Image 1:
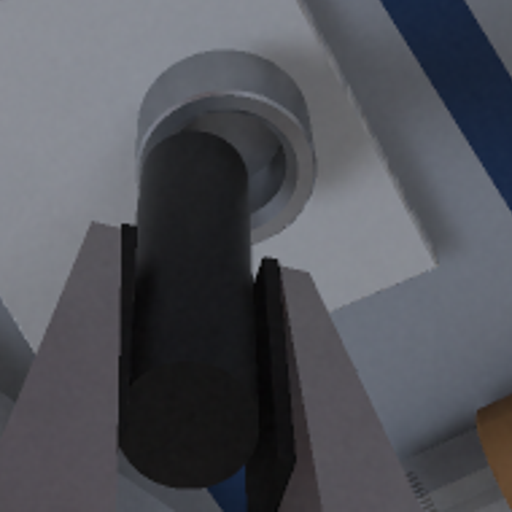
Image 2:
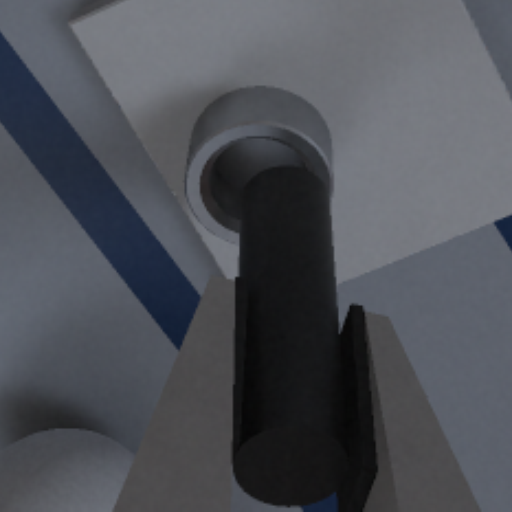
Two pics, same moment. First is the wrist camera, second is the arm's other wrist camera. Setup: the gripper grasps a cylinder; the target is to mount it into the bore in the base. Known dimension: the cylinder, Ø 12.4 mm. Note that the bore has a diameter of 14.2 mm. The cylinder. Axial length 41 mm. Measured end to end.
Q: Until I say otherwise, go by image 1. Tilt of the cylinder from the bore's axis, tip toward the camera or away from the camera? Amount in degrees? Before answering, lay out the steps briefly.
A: If it were straight, the cylinder would be seen about 34° from end-on
It's seen about 29° from end-on
Its rear end leans 34 - 29 = 5° toward the camera, so its tip points away from the camera
=> away, 5°
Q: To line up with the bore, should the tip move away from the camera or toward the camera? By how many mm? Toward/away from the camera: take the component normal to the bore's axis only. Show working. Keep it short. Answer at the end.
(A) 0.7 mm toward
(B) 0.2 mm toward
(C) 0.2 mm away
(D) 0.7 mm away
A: Image 1: tip at (194, 181), bore at (226, 172)
Image 2: tip at (285, 201), bore at (258, 187)
Let g be the gap along the axis, d the offset away from image 1's camera, and s the offset to the right in image 1
s ≈ -3.7 mm
In image 1 it looks 0.8 mm out along the axis: 0.56 g + 0.83 d + 0.02 s = 0.8
In image 2 it looks 1.7 mm out along the axis: 0.58 g - 0.81 d + 0.08 s = 1.7
Solving: g = 2.5 mm, d = -0.7 mm
=> D
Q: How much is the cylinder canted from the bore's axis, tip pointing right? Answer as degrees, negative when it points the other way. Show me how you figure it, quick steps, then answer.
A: Tip at (194, 181)
30 mm back along its center line: (189, 344)
If it were straight, that would be at (198, 369)
The difference has a component of 7.4 px left
At about 10.64 px/mm, that's 7.4 / 10.64 = 0.7 mm
Its rear end leans asin(0.7 / 30) = 1° that way, so its tip points right
=> 1
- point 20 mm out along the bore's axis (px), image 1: (232, 286)
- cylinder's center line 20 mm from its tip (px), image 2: (287, 312)
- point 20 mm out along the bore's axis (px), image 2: (253, 283)
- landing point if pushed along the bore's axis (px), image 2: (285, 190)
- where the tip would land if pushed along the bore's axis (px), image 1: (194, 168)
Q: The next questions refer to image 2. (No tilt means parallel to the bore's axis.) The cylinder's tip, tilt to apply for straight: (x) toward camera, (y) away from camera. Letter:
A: y
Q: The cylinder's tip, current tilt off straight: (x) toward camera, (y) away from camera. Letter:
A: x
